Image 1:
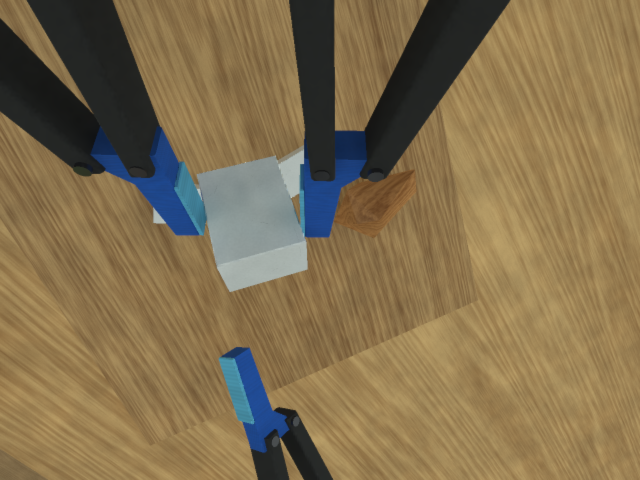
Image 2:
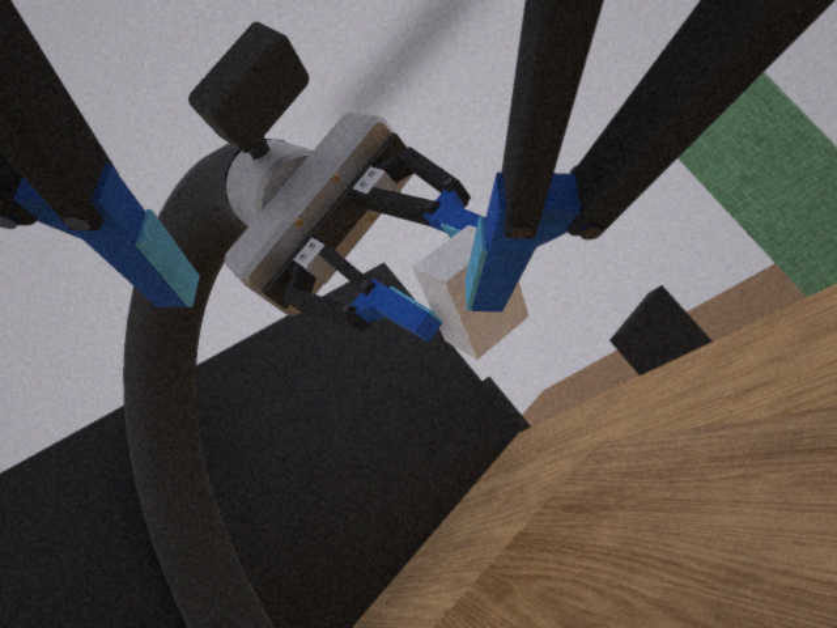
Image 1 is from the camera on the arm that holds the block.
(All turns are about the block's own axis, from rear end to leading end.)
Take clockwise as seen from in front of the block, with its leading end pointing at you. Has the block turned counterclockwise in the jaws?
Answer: No
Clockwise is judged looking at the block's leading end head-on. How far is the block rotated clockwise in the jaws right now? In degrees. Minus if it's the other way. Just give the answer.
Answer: 18
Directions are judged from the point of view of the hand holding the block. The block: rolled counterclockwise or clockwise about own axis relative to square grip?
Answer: Counterclockwise
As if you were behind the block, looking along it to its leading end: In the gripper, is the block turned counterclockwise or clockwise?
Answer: Counterclockwise
